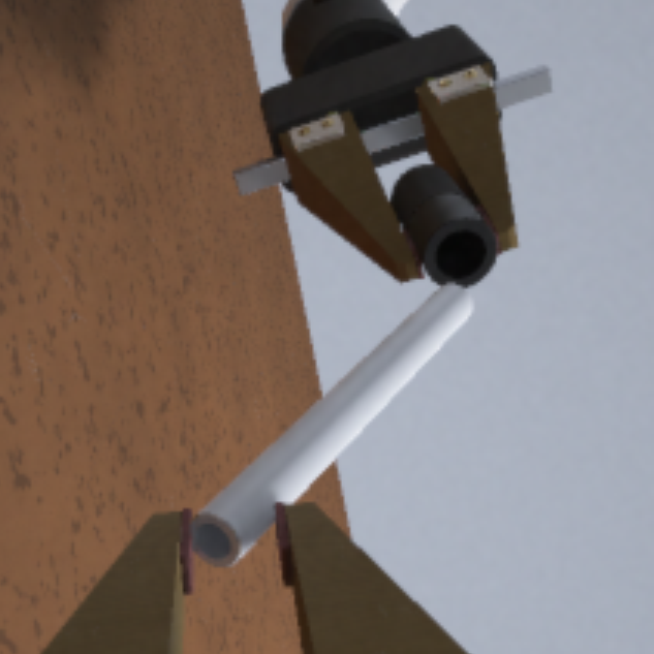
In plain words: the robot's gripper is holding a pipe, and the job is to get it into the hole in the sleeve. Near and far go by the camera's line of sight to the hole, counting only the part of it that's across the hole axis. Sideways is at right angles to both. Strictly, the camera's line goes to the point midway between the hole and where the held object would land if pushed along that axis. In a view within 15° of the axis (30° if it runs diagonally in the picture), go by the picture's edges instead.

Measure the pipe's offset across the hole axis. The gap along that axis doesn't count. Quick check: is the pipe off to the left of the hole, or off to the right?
It's off to the left.
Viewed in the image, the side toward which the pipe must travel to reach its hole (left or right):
Right
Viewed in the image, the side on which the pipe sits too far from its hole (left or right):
Left
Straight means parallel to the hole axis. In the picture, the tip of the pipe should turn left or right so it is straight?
left
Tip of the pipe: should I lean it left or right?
Left.
